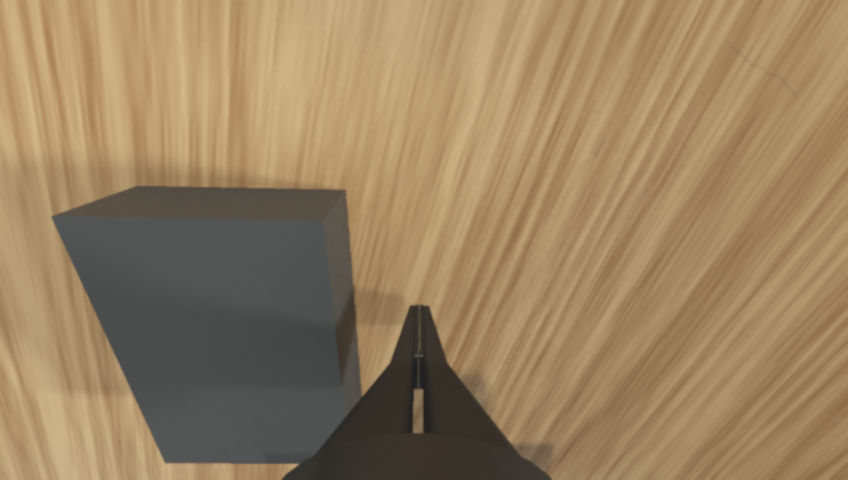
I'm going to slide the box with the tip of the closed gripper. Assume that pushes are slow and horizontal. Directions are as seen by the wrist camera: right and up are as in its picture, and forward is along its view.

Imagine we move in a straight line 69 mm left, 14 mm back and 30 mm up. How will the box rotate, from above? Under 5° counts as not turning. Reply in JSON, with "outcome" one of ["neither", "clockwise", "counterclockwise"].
{"outcome": "counterclockwise"}

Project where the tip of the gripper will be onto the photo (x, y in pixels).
(236, 249)

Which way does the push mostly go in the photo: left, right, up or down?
left

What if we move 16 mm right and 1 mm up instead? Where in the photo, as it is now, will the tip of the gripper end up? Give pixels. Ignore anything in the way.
(457, 316)

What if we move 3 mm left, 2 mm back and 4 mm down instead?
(410, 329)
